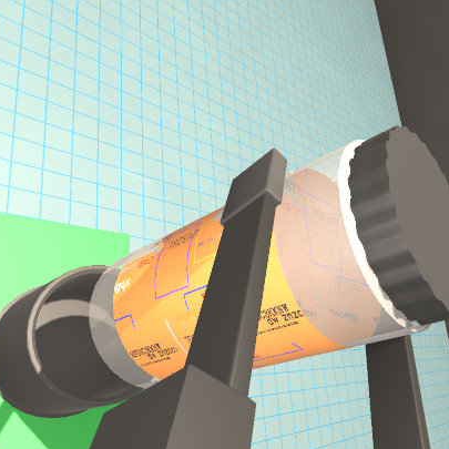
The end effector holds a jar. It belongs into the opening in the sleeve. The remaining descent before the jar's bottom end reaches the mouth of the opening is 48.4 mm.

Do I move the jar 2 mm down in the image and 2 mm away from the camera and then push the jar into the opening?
No. That move goes the wrong way. Swing the jar's back end 3° towards the camera, pivoting on its leading end. Shift the jar 2 mm up in the image and 2 mm away from the camera. Then slide it straight in.
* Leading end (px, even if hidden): [155, 318]
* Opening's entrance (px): [106, 332]
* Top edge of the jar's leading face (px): [133, 258]
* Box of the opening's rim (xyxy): [37, 272, 161, 397]
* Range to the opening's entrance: 27.1 cm
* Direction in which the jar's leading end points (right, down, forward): [-0.81, 0.30, 0.51]
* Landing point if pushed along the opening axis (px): [104, 337]
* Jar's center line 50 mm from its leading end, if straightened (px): [224, 294]
